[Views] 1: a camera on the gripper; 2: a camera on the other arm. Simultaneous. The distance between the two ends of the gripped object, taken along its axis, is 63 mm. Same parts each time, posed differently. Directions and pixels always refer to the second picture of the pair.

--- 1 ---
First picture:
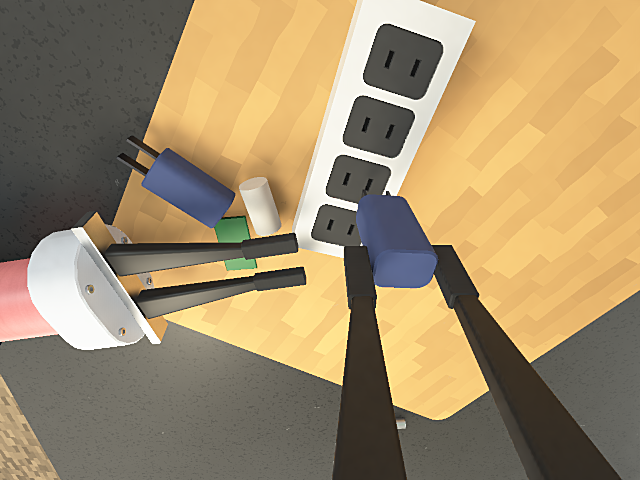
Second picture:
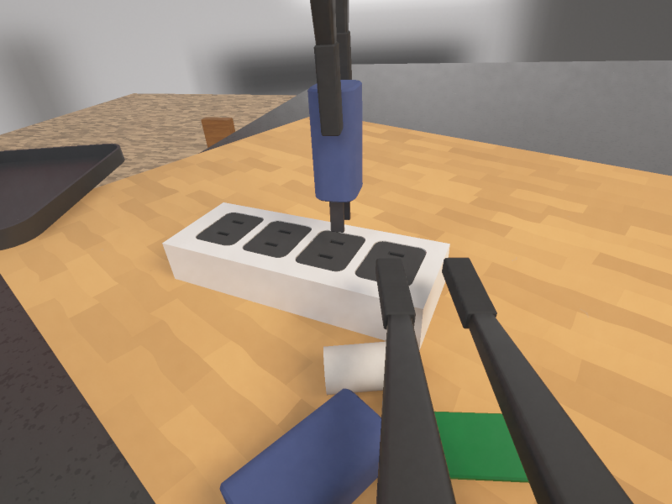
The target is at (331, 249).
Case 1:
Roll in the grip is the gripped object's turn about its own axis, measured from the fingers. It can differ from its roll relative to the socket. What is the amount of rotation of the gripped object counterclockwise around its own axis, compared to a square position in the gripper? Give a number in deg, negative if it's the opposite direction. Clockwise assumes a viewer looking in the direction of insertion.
-6
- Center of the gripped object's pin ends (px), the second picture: (341, 225)
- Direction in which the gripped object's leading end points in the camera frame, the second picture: [0.04, 0.85, 0.52]
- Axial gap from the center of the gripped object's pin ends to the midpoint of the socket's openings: 8.3 mm

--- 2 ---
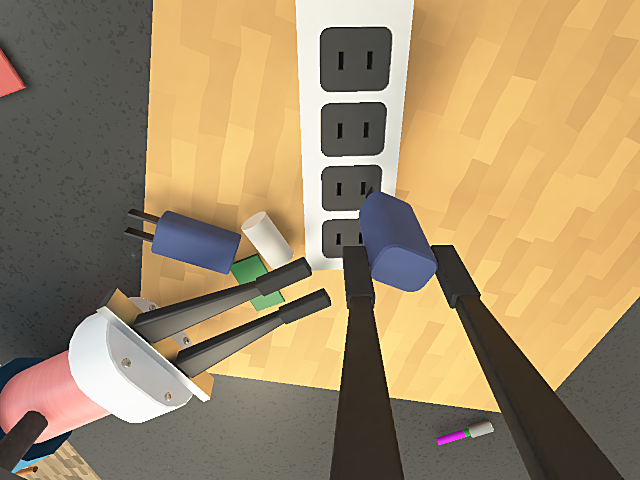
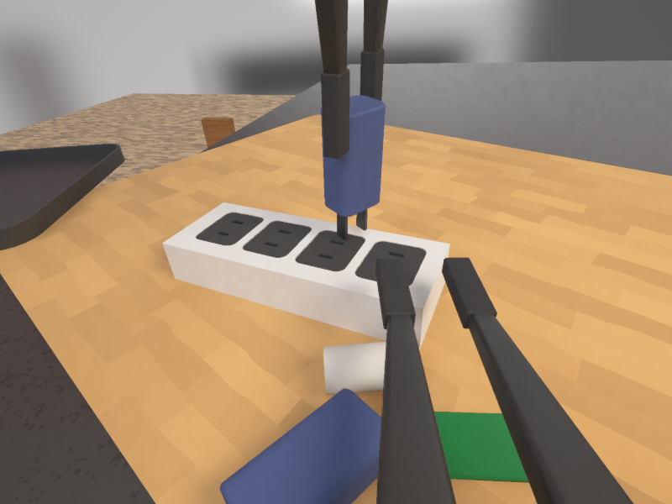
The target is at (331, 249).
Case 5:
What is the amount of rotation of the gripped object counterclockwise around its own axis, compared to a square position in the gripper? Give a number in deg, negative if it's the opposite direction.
-25
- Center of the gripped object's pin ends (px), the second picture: (352, 233)
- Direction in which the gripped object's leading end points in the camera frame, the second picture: [0.02, 0.78, 0.62]
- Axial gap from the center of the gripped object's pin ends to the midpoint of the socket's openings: 1.2 mm

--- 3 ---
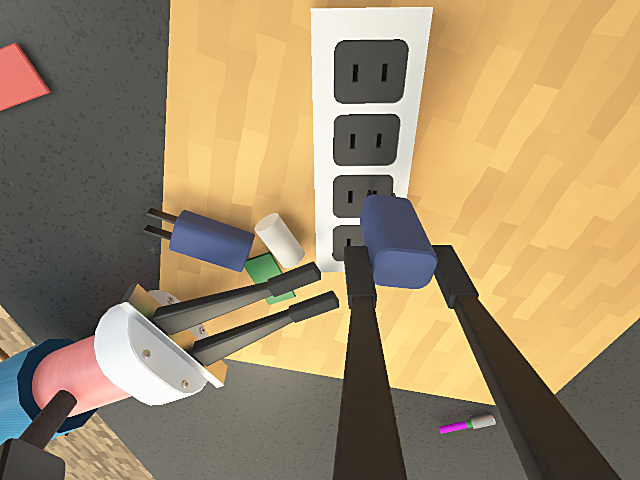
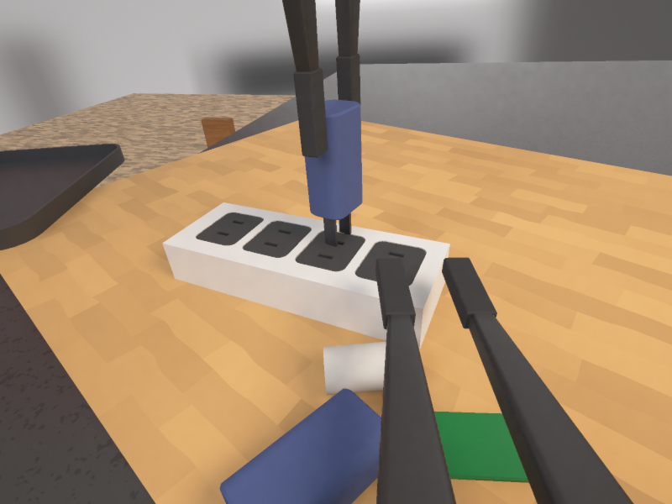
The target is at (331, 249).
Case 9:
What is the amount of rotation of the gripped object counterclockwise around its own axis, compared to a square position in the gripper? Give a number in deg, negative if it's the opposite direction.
-8
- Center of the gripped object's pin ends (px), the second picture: (338, 239)
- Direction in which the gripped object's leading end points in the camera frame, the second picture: [0.06, 0.83, 0.55]
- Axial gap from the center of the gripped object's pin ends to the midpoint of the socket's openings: 0.1 mm

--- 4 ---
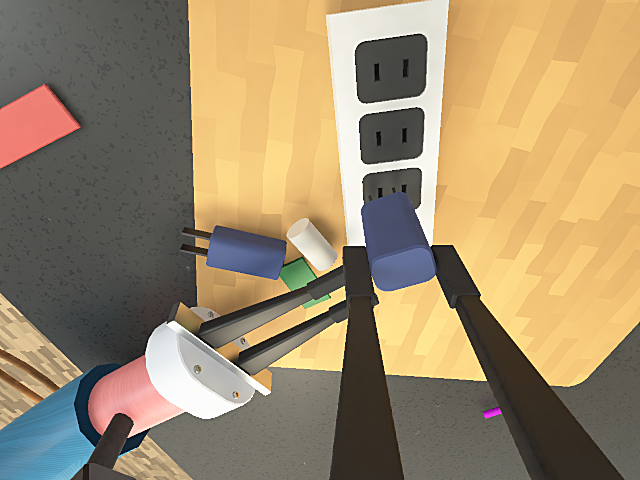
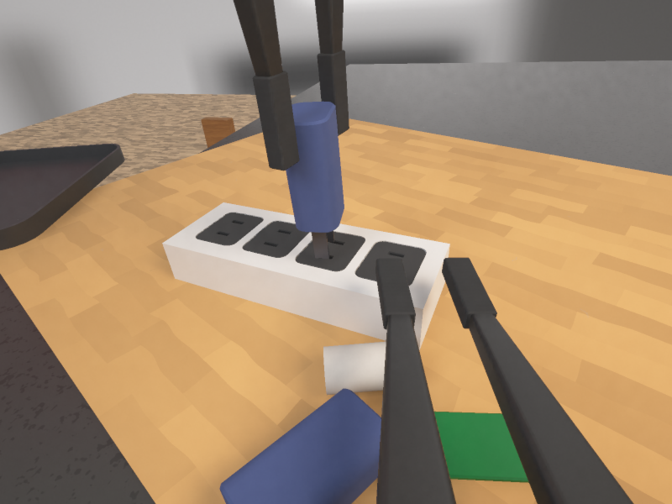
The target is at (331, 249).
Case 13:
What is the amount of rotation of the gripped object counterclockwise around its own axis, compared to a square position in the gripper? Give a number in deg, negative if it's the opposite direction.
+21
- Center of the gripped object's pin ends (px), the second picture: (325, 249)
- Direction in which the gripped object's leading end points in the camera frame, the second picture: [0.09, 0.79, 0.60]
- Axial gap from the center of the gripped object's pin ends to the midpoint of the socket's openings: 3.2 mm

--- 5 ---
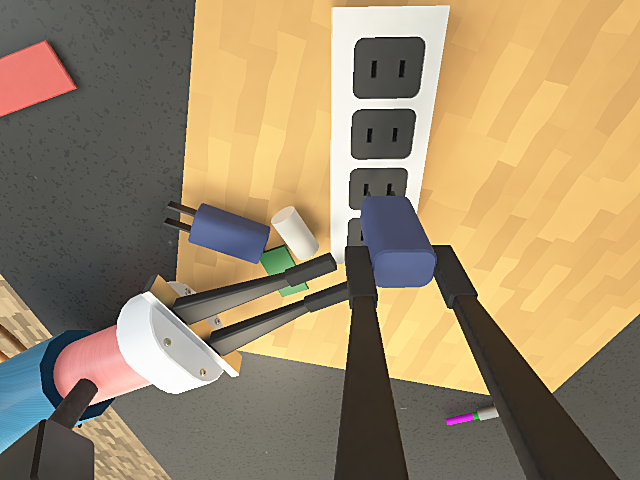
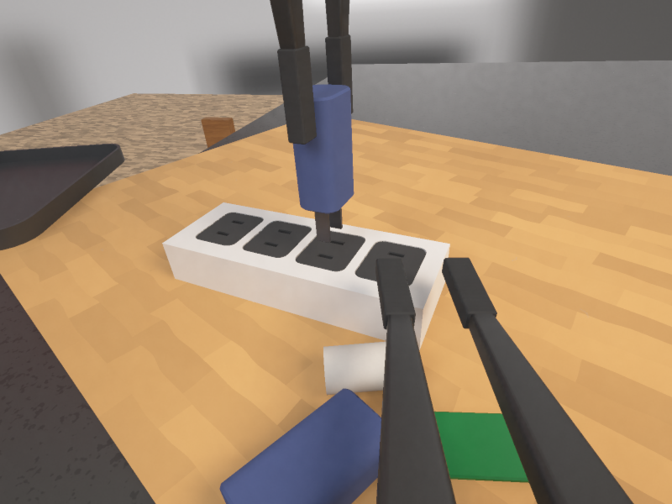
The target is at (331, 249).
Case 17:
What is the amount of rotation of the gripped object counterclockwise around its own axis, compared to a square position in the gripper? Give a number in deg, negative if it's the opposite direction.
0
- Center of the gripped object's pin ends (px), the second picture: (330, 234)
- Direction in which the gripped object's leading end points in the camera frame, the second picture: [0.06, 0.83, 0.55]
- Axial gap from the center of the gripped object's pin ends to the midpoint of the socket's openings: 8.1 mm
